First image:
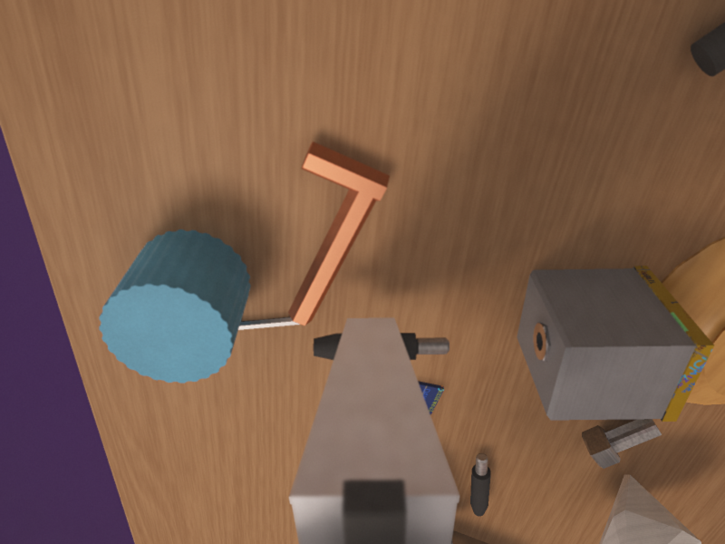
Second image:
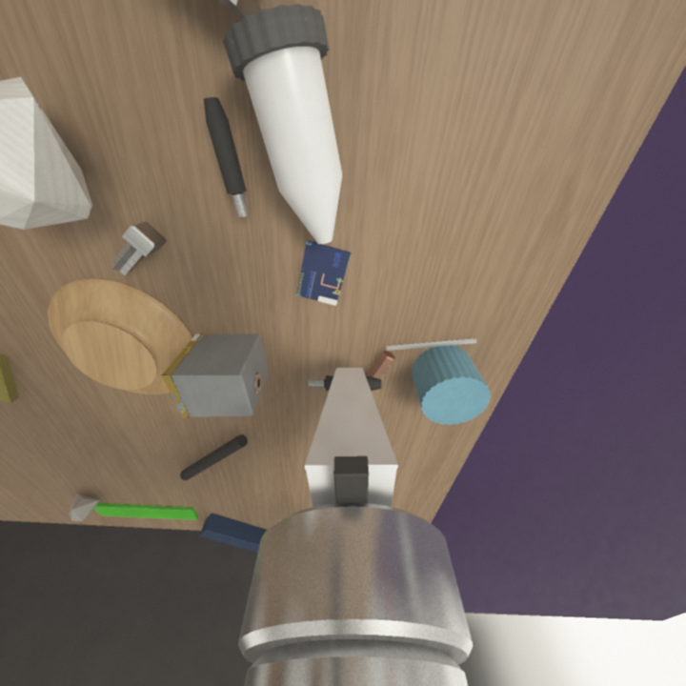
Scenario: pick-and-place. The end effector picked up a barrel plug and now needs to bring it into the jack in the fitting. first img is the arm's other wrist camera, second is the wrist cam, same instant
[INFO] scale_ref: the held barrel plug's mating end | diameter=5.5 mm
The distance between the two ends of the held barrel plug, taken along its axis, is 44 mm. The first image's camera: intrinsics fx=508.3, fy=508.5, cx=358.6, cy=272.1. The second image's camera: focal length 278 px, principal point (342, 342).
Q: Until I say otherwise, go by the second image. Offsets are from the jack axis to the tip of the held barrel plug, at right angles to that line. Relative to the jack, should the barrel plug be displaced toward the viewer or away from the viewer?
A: Away from the viewer
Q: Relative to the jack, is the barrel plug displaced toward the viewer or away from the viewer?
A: Toward the viewer
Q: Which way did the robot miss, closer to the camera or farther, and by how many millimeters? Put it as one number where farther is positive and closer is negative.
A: -1 mm
